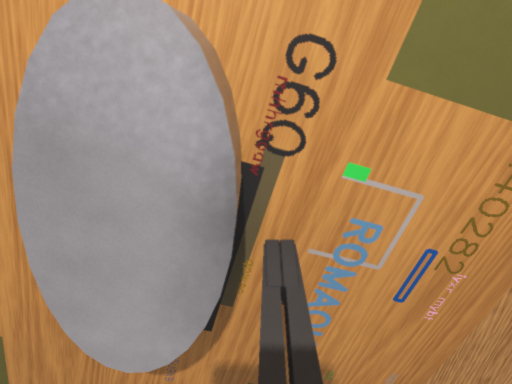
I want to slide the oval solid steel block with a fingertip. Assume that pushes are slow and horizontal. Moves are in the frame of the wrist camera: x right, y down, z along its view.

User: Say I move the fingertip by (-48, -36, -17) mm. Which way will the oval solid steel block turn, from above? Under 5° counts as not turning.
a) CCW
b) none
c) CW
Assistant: a

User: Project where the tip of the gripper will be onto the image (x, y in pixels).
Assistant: (156, 164)

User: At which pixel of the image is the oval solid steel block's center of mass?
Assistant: (142, 219)

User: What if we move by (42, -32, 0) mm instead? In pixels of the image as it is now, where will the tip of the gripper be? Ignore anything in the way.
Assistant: (374, 175)
